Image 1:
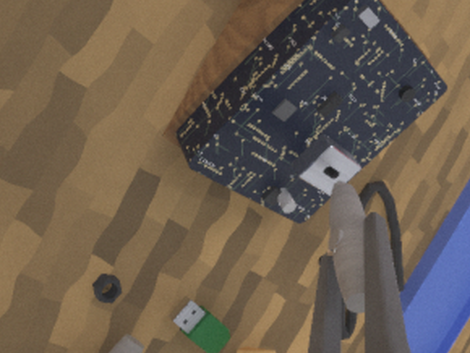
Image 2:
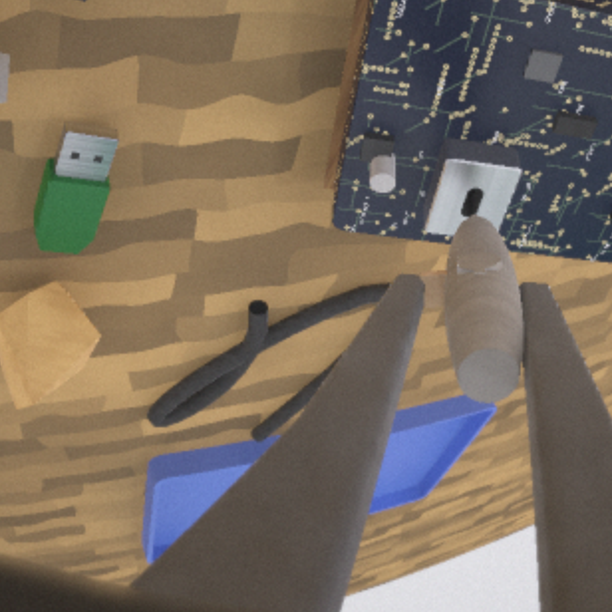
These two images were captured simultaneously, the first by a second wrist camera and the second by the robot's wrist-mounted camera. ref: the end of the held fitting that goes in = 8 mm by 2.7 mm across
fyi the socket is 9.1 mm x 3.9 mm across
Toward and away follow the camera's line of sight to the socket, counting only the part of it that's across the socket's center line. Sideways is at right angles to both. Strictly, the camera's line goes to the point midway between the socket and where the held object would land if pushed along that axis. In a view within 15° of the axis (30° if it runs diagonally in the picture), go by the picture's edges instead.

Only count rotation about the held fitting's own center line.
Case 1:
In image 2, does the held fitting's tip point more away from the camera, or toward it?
away
